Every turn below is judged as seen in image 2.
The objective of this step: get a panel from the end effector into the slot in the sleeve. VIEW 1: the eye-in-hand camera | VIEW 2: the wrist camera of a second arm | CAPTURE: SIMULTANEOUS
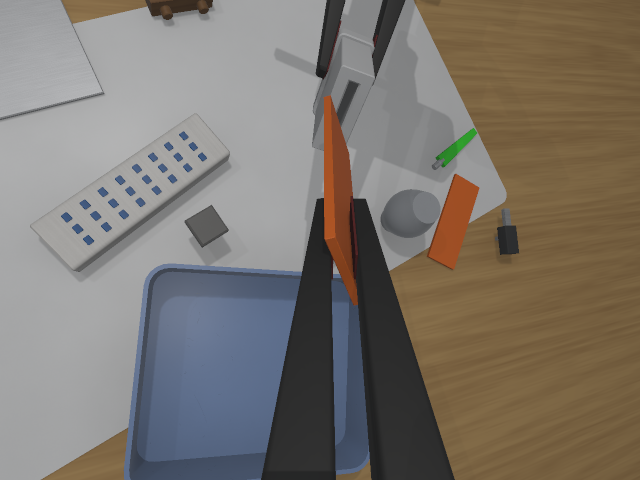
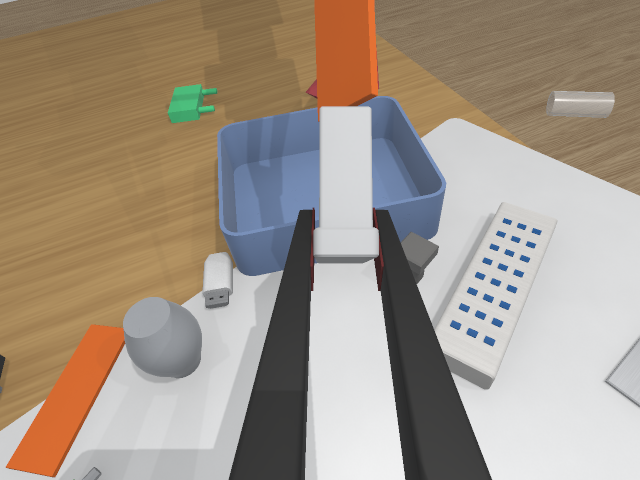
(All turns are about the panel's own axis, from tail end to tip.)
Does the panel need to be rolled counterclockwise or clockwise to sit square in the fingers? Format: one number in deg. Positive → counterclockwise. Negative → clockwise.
18
